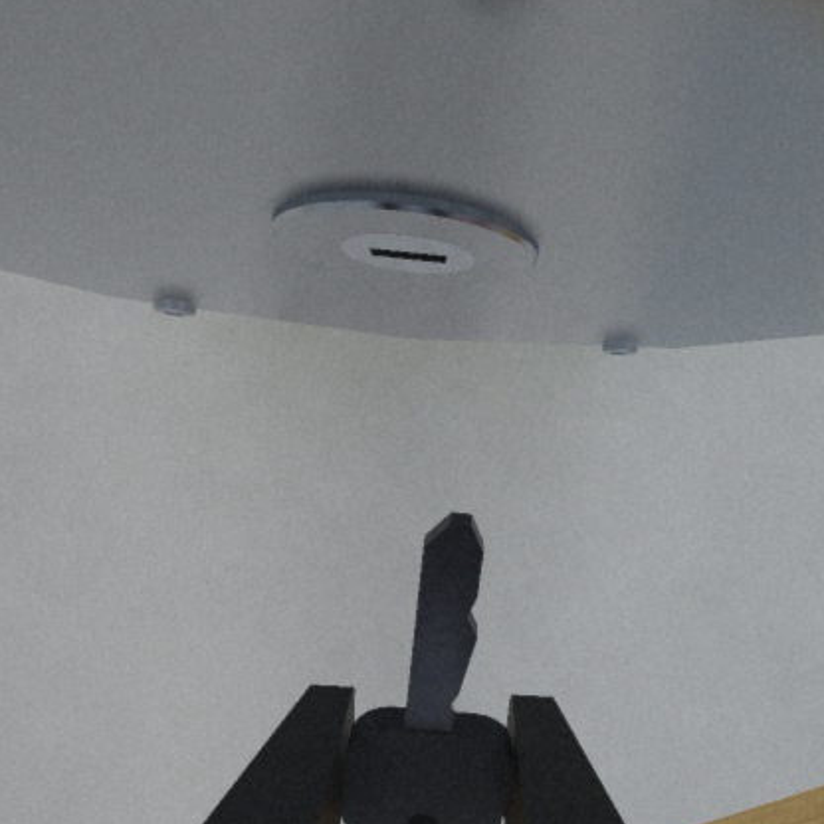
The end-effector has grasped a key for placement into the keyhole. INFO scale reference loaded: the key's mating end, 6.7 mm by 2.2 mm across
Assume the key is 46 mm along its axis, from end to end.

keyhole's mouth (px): [408, 255]
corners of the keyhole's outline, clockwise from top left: [369, 247], [446, 255], [445, 262], [371, 255]
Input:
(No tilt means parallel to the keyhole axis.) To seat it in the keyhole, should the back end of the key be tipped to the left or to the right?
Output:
right
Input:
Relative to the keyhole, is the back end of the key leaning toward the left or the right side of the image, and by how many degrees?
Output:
Toward the left side, 2 degrees
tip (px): [461, 518]
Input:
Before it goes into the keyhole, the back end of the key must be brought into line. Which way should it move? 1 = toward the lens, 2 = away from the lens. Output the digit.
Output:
1
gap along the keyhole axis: 24.9 mm
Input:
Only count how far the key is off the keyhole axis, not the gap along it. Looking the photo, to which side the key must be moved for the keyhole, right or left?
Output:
Left
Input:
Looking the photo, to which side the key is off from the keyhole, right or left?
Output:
Right
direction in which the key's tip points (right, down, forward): [0.13, -0.92, -0.37]
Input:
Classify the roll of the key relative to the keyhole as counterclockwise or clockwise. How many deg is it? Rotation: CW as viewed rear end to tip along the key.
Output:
counterclockwise, 3°
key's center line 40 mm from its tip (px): [424, 797]
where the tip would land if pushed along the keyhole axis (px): [481, 262]
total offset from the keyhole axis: 6.9 mm
